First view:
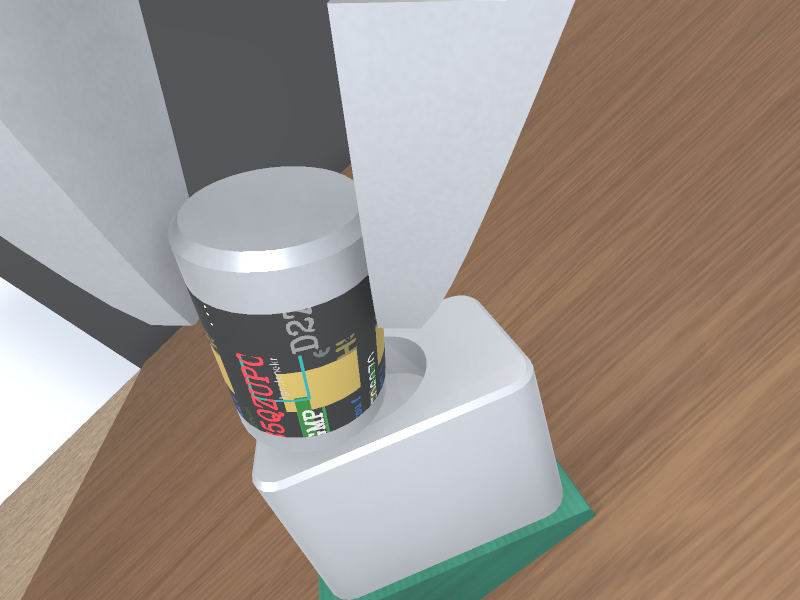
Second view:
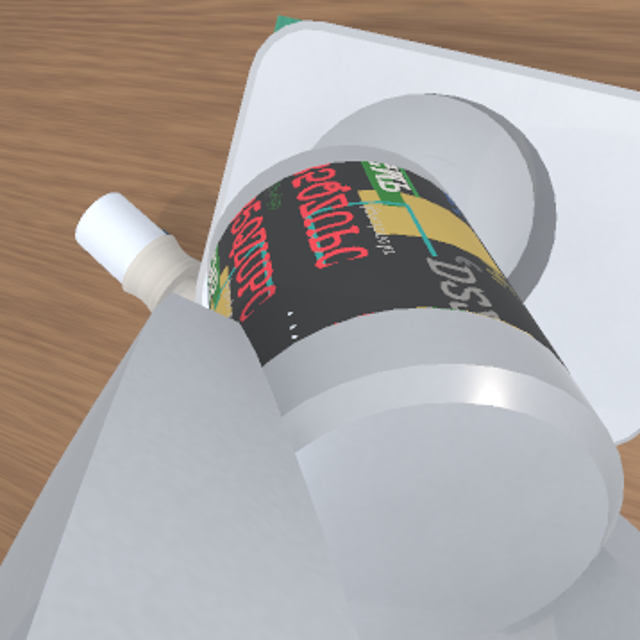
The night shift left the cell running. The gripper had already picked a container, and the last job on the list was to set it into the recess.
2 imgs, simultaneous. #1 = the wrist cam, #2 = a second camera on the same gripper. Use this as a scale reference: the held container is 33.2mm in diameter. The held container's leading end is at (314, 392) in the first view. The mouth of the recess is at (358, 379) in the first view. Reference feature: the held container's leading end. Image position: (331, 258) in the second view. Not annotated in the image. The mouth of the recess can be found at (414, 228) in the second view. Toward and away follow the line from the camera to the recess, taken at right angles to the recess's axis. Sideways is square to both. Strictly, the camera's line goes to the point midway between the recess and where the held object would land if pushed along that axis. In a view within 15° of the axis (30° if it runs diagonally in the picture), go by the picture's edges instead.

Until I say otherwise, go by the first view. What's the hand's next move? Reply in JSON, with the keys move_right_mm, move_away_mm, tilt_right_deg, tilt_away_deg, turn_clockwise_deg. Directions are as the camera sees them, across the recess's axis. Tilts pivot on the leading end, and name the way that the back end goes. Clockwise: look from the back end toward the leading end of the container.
{"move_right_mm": 10.6, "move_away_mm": 3.9, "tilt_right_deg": -11, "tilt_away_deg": 17, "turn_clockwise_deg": 0}
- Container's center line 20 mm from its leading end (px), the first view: (301, 329)
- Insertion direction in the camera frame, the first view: [0.32, 0.83, 0.45]
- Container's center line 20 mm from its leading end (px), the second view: (358, 344)
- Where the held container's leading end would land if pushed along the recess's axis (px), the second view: (331, 251)
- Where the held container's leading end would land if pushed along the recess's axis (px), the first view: (323, 409)

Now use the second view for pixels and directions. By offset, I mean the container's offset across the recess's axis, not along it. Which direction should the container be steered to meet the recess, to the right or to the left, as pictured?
It should be steered to the right.
